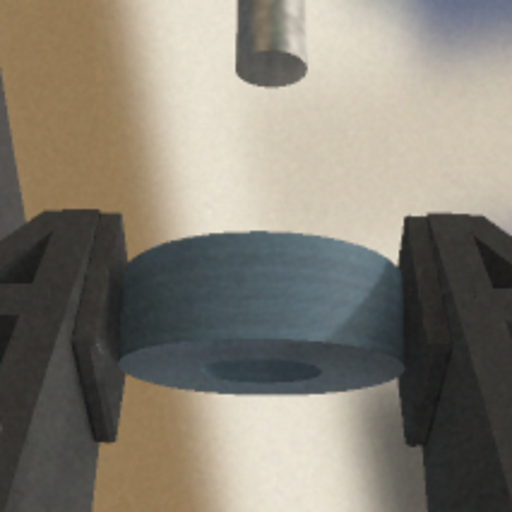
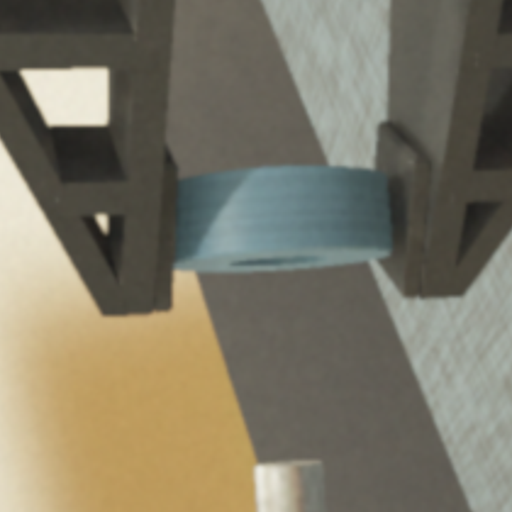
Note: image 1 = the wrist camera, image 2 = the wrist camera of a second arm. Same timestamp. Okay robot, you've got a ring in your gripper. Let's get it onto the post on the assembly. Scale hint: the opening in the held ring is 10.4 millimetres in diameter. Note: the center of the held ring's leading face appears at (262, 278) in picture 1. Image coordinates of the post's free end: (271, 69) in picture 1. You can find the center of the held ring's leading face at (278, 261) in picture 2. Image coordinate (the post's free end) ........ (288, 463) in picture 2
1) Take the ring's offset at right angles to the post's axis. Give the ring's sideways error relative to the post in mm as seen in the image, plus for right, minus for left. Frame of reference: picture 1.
-0.6 mm
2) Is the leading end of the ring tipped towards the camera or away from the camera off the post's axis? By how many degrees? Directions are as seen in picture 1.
0.0°
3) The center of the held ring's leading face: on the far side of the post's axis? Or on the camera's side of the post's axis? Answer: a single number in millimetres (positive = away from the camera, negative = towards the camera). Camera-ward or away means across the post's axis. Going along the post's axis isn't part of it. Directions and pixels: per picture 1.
1.5
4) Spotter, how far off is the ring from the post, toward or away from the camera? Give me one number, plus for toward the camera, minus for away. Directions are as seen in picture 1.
-1.5 mm
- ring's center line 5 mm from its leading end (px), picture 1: (262, 334)
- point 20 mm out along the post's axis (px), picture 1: (269, 270)
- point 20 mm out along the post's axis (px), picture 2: (276, 263)
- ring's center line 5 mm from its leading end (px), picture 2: (275, 214)
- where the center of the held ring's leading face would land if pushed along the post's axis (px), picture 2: (290, 462)
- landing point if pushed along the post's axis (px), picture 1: (264, 77)
